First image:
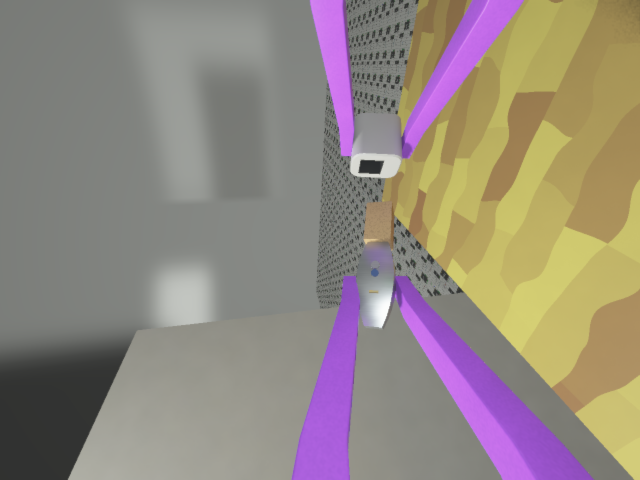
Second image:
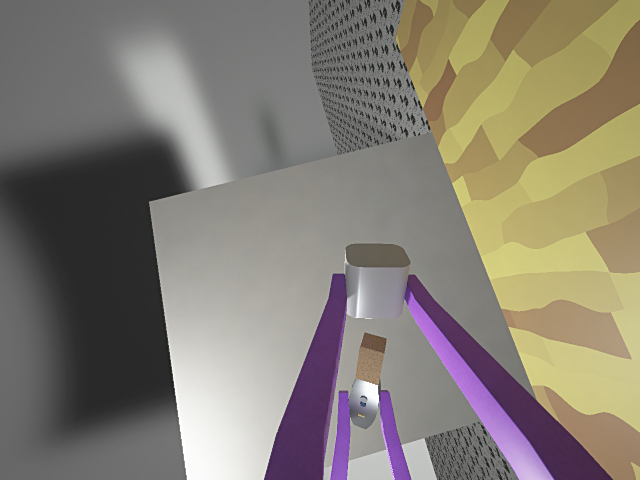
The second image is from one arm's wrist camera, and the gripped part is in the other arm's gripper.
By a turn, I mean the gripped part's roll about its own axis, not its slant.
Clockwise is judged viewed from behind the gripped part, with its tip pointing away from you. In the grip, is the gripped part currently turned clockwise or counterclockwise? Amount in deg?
counterclockwise, 17°
